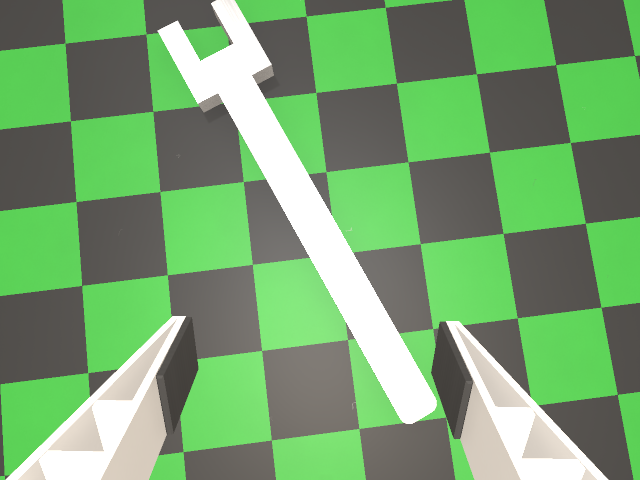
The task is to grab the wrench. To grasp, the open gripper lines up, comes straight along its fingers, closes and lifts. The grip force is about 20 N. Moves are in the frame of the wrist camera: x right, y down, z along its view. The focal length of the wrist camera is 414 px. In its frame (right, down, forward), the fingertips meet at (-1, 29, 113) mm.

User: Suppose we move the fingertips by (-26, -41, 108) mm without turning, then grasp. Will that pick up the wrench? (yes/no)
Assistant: no

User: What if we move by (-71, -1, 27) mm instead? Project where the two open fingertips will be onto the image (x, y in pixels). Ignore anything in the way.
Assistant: (8, 319) and (202, 323)

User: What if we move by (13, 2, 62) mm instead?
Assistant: (270, 311) and (425, 314)

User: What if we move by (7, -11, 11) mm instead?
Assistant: (229, 296) and (446, 300)

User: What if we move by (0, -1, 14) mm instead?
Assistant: (210, 328) and (421, 332)

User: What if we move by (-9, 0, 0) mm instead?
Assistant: (162, 343) and (401, 347)

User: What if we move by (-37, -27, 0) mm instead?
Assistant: (61, 241) and (300, 246)

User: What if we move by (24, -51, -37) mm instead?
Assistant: (266, 111) and (619, 119)
